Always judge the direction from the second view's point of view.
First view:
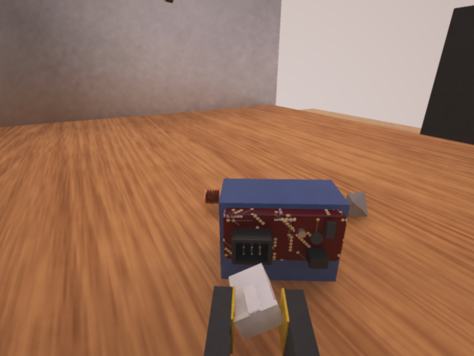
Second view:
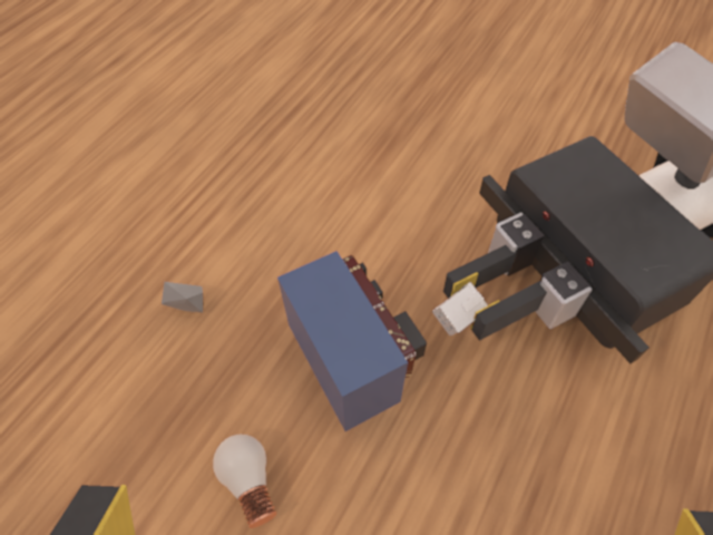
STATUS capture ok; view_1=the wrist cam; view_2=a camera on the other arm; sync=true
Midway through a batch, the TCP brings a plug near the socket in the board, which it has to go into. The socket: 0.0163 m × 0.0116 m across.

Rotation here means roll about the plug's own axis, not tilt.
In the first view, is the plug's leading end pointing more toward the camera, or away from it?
Away
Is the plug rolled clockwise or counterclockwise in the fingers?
Clockwise
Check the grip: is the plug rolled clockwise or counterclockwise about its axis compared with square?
Clockwise
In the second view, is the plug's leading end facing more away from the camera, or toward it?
Toward
